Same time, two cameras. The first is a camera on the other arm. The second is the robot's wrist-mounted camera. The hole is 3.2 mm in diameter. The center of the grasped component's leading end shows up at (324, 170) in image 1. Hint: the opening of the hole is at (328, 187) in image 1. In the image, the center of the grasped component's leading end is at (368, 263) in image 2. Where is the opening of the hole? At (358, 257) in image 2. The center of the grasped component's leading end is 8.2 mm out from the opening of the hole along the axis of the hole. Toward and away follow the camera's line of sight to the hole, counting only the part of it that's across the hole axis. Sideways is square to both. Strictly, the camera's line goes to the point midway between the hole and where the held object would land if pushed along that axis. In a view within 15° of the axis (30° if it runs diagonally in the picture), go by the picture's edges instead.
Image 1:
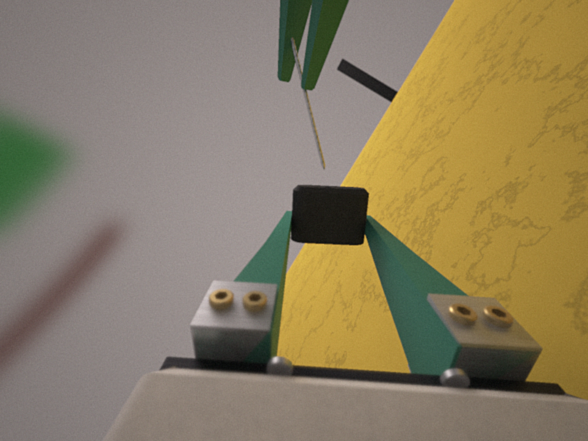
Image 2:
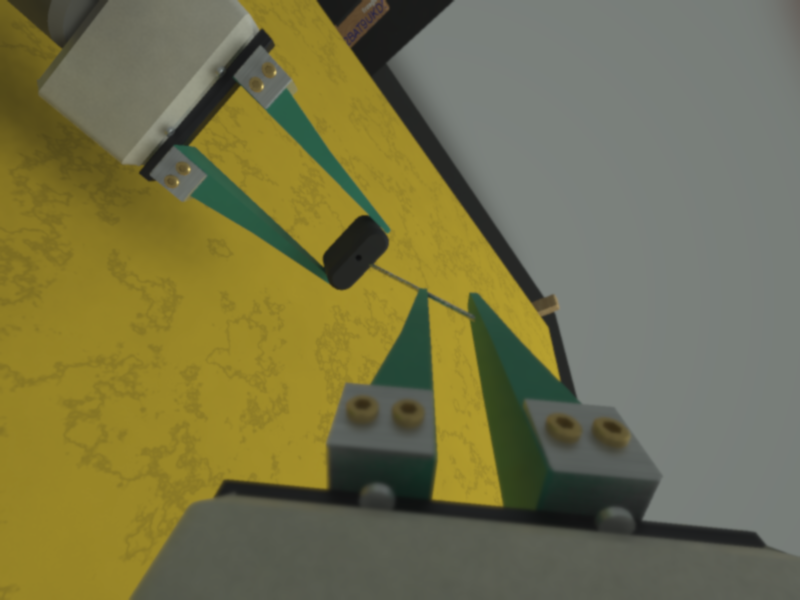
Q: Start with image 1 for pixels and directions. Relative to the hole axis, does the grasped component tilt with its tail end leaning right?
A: no

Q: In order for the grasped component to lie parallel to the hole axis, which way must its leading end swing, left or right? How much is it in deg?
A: left, 18°

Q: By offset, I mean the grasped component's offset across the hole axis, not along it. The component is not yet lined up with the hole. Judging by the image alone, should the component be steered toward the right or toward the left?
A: Toward the right

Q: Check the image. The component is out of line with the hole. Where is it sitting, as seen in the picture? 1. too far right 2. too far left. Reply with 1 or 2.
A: 2

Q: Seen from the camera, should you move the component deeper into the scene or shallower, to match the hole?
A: Shallower

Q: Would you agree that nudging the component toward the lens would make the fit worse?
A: No

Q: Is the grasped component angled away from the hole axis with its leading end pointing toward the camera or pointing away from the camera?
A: toward

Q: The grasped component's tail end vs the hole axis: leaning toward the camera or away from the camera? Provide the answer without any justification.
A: away

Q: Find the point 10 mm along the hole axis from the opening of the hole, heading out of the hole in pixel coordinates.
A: (330, 167)

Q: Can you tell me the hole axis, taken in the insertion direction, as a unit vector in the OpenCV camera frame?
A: [-0.04, 0.97, 0.23]

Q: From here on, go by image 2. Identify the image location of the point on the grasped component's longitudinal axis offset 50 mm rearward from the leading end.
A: (439, 300)

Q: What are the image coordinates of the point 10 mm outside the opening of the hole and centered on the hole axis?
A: (362, 265)

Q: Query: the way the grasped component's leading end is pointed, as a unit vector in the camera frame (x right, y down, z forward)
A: [-0.61, -0.35, 0.71]

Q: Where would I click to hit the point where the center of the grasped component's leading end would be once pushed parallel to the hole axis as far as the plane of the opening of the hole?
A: (365, 257)

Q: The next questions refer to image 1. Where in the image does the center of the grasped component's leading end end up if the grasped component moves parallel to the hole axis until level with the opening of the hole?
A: (323, 186)
